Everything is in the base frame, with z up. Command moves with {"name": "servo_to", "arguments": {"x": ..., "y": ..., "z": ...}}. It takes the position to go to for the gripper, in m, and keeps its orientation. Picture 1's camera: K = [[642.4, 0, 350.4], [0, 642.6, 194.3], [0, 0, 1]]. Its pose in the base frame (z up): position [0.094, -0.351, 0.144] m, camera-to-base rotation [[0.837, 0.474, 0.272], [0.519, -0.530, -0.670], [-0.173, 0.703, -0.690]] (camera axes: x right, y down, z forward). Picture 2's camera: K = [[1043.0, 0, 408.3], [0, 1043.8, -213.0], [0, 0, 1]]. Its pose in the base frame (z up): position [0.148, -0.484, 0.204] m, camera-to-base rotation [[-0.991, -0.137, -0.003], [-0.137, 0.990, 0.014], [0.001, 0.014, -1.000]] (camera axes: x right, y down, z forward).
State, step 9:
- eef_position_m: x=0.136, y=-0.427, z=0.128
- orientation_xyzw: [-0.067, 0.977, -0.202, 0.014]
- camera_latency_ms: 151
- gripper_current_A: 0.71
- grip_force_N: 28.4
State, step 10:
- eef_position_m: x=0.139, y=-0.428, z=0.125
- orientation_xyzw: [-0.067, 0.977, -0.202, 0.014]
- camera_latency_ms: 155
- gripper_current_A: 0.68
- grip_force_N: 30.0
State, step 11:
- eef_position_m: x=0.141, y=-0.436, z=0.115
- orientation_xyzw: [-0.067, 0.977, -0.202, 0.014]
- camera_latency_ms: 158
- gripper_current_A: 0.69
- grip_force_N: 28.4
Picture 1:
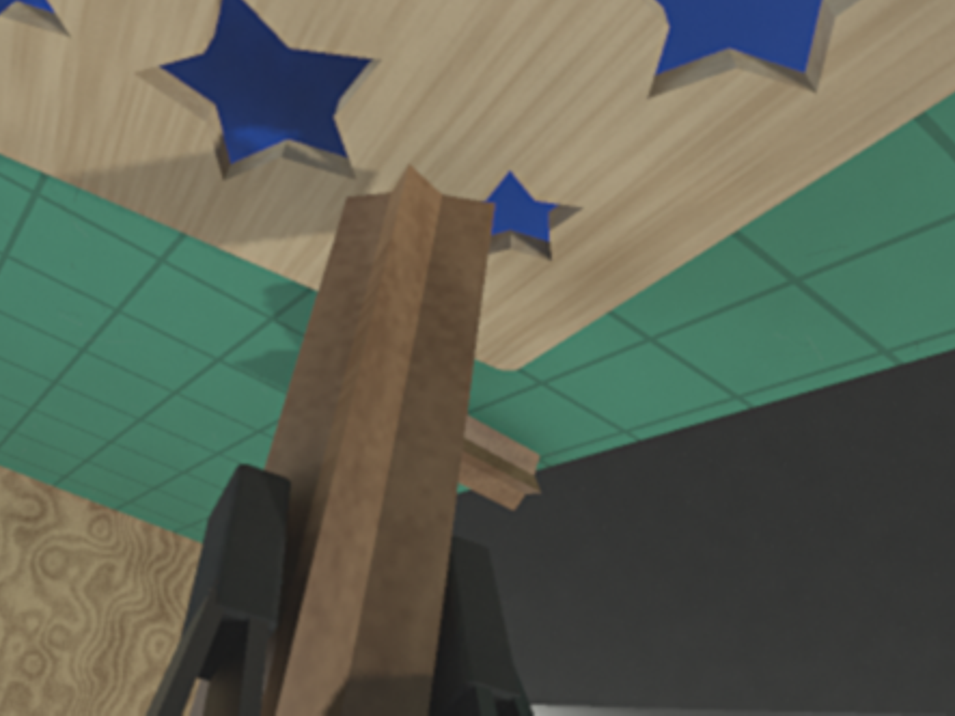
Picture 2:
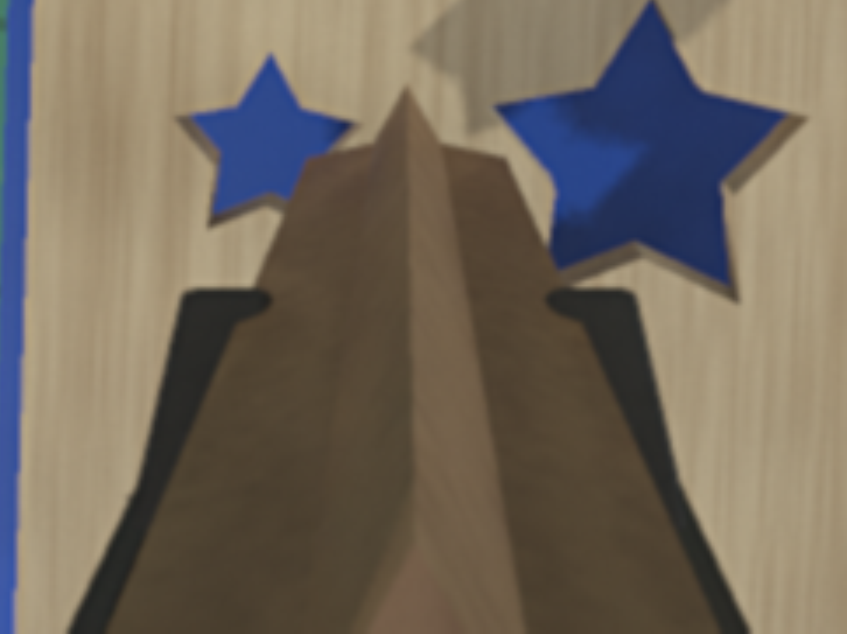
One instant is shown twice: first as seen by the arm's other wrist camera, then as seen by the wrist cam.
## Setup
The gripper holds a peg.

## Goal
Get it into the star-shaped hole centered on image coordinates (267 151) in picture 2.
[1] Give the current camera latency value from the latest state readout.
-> 158 ms
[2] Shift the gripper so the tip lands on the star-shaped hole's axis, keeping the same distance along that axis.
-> {"name": "servo_to", "arguments": {"x": 0.162, "y": -0.435, "z": 0.115}}
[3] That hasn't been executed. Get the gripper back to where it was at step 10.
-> {"name": "servo_to", "arguments": {"x": 0.139, "y": -0.428, "z": 0.125}}
